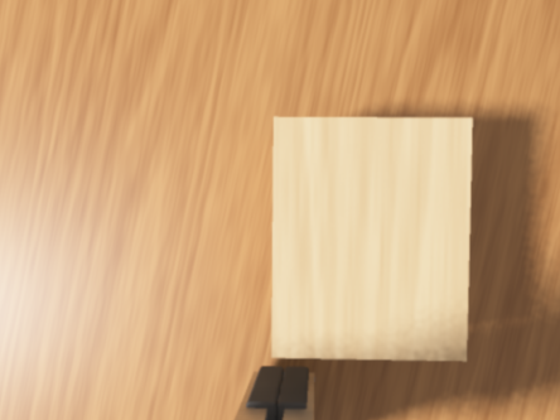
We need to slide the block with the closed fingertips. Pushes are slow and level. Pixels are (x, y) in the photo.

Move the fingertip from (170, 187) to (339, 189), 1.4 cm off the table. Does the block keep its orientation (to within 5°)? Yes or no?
No
